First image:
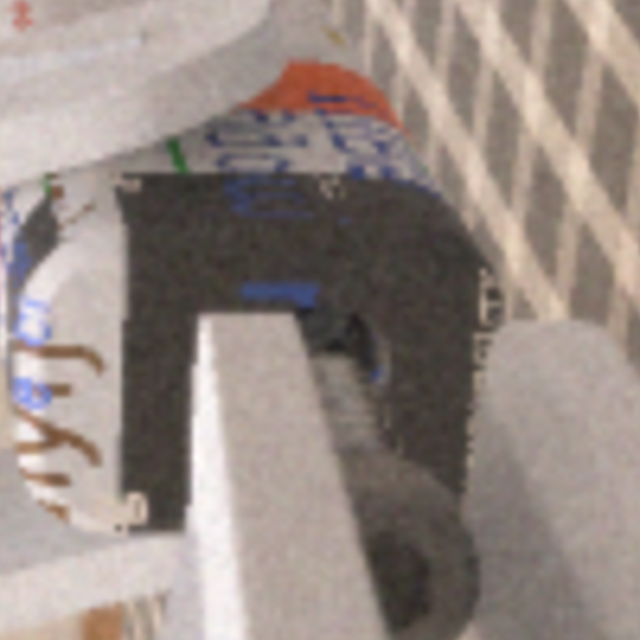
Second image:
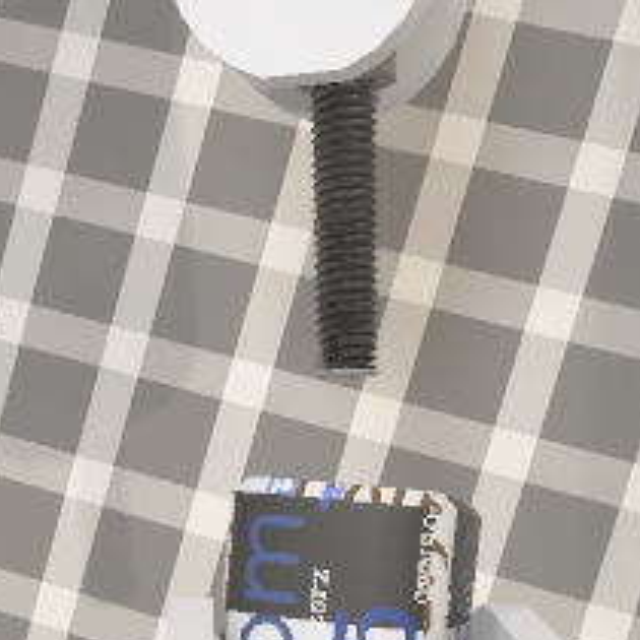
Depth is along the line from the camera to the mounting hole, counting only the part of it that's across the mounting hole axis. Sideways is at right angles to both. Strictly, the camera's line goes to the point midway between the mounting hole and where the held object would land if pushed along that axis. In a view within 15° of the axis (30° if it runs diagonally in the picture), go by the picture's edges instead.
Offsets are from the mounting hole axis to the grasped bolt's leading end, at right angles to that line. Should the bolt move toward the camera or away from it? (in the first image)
away
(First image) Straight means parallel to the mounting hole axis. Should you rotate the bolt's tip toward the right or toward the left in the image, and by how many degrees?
Toward the left, 2°
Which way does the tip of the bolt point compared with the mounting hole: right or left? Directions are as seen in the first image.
Right
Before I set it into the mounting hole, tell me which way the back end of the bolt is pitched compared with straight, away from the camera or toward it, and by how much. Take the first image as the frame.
Toward the camera by 7°
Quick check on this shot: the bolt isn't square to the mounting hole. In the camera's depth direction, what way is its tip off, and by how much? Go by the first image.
Away from the camera, 7°
